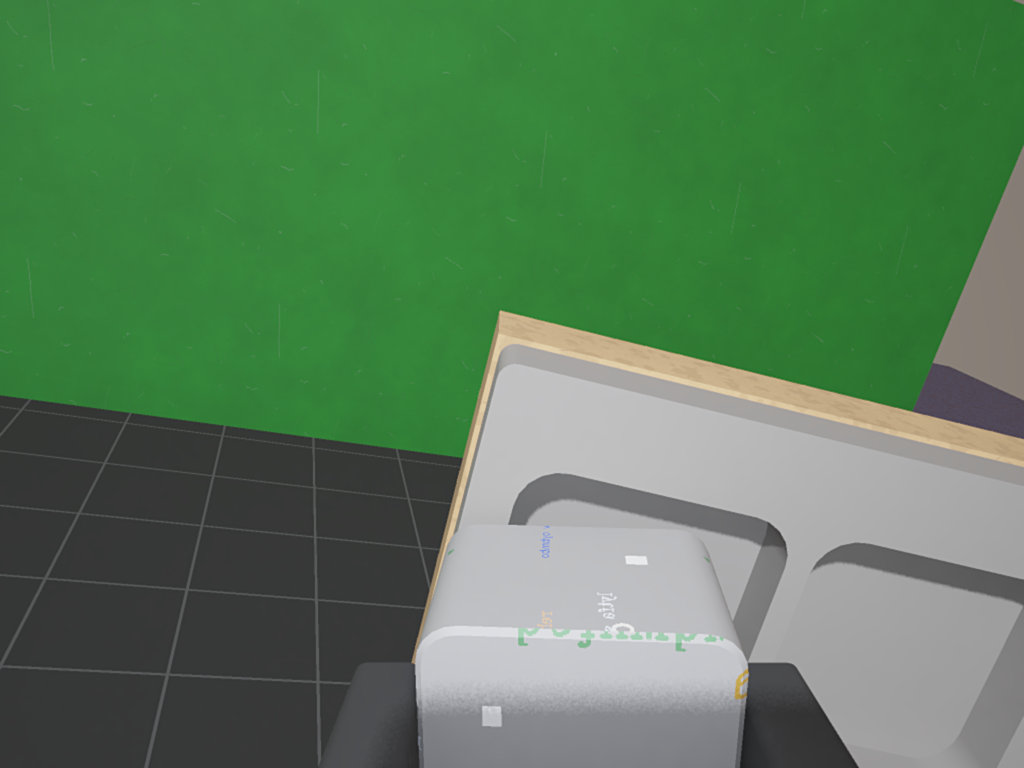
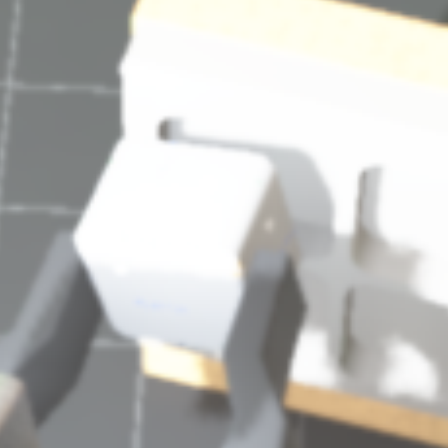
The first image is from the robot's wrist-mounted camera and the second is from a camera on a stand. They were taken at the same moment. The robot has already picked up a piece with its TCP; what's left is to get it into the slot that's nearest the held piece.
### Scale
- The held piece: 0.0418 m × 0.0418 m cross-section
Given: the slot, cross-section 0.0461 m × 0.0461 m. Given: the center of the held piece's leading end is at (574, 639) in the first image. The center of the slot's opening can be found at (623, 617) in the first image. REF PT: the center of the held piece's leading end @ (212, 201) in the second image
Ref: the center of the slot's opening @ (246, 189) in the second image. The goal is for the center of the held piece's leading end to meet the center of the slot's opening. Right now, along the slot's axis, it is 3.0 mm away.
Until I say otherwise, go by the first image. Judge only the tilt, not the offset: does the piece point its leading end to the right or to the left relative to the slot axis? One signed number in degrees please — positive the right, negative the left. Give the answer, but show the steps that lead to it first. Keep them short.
Leading end at (574, 639)
20 mm back along its center line: (576, 721)
If it were straight, that would be at (584, 723)
The difference has a component of 7.8 px to the left
At about 7.04 px/mm, that's 7.8 / 7.04 = 1.1 mm
Its back end leans asin(1.1 / 20) = 3° that way, so its leading end points to the right
Answer: 3

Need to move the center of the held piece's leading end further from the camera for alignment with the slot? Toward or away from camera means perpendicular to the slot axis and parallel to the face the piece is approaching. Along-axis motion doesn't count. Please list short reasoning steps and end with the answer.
The first image: leading end at (574, 639), slot at (623, 617)
The second image: leading end at (212, 201), slot at (246, 189)
Let g be the gap along the axis, d the offset away from the first image's camera, and s the offset to the right in the first image
s ≈ -8.8 mm
In the first image it looks 1.8 mm out along the axis: 0.56 g + 0.83 d + 0.04 s = 1.8
In the second image it looks 5.7 mm out along the axis: 0.81 g + 0.48 d - 0.33 s = 5.7
Solving: g = 3.2 mm, d = 0.4 mm
Answer: no

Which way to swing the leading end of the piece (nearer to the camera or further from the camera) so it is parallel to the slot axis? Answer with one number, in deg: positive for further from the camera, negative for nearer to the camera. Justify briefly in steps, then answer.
Leading end at (574, 639)
20 mm back along its center line: (576, 721)
If it were straight, that would be at (584, 723)
The difference has a component of 3.2 px nearer to the camera
At about 5.87 px/mm, that's 3.2 / 5.87 = 0.5 mm
Its back end leans asin(0.5 / 20) = 1° that way, so its leading end points further from the camera
Answer: -1

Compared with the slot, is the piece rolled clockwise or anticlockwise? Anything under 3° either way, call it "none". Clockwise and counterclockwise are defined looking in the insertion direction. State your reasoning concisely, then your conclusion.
Across its leading end, its midline runs from (453, 635) to (697, 644)
Matched to the slot, that would run from (456, 609) to (691, 669)
So it's rolled about 14° anticlockwise
Answer: anticlockwise
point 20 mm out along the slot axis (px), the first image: (641, 696)
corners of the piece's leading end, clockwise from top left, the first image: (450, 525), (705, 532), (689, 746), (455, 736)
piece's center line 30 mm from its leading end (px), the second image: (171, 295)
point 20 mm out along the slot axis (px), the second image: (224, 252)
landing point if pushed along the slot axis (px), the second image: (216, 192)
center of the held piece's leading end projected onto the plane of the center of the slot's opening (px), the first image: (572, 629)

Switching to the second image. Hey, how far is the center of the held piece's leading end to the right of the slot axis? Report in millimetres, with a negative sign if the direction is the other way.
-6.8

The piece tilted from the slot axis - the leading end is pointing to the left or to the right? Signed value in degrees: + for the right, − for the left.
3

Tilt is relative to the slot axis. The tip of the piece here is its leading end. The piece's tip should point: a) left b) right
a
